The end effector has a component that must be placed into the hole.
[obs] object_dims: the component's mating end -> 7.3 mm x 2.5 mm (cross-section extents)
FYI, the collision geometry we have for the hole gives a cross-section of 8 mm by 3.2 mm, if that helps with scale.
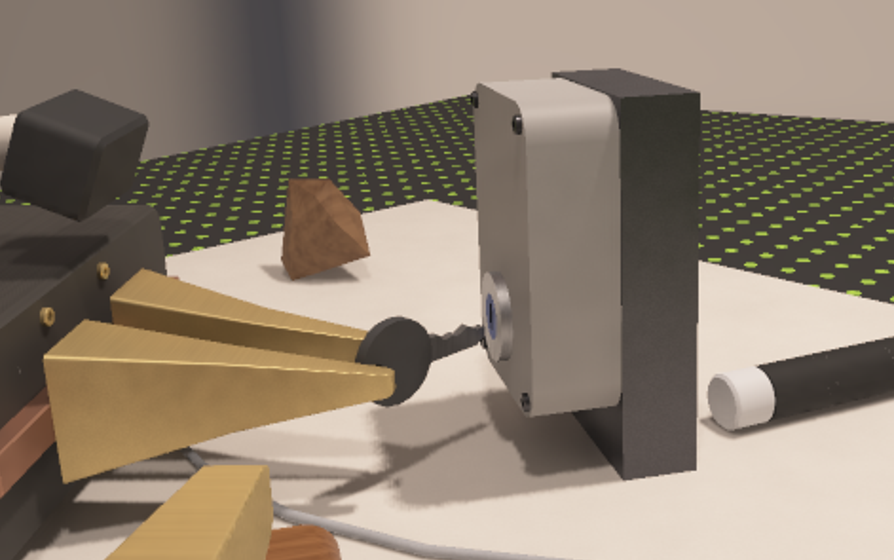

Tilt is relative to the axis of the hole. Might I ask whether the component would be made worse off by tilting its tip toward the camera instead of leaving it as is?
No
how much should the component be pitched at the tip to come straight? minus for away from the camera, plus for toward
+30°
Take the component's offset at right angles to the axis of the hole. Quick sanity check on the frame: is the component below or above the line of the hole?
Below
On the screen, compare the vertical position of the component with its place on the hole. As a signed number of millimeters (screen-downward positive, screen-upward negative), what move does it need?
-3 mm
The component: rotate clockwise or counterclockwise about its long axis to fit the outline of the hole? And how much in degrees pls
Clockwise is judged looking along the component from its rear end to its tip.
Unclear from this view: probably between 19° clockwise and 16° counterclockwise. A closer look or another angle would help.
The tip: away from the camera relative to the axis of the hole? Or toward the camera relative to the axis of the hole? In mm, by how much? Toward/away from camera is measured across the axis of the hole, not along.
Can't tell exactly from this view: probably between 1 mm toward and 11 mm away. I'd look again from closer, or from another side.
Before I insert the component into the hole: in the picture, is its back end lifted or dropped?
Dropped
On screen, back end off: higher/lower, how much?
Lower, 10°
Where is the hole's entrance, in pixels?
[491, 316]
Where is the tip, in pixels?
[481, 329]
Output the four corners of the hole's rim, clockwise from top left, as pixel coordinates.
[489, 301], [492, 305], [493, 331], [490, 328]
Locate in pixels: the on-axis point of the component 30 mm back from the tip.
[401, 358]
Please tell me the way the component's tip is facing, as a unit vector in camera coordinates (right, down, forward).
[0.70, -0.20, 0.69]
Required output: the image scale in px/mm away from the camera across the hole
0.7
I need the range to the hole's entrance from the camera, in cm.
32.4 cm
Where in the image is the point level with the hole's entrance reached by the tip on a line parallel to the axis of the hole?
[490, 328]
